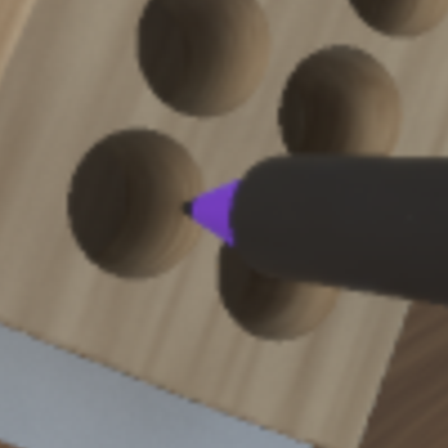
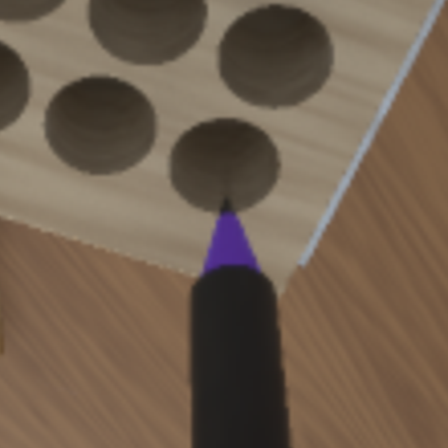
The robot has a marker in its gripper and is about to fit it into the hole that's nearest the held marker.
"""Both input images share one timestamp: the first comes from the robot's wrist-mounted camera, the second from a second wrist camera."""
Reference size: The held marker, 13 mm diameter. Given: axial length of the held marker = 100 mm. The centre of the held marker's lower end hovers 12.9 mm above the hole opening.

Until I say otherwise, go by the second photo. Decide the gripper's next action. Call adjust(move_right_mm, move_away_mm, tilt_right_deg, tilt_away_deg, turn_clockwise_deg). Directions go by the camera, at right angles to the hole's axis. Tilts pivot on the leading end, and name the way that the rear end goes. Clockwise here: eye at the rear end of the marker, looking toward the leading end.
adjust(-0.1, 1.2, 0, 0, 0)

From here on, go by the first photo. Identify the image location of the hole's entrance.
(138, 204)

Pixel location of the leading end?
(185, 208)

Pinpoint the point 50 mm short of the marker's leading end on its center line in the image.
(395, 226)

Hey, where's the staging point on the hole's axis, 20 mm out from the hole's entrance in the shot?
(199, 209)

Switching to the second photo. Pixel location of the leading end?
(226, 201)

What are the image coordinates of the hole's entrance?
(224, 166)

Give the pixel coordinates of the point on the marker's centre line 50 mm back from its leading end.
(238, 401)

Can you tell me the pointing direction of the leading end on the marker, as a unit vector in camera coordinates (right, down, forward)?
[-0.04, -0.59, 0.81]

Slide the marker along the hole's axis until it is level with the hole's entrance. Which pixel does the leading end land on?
(224, 160)

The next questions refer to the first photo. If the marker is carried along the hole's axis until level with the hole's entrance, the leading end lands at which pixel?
(147, 204)
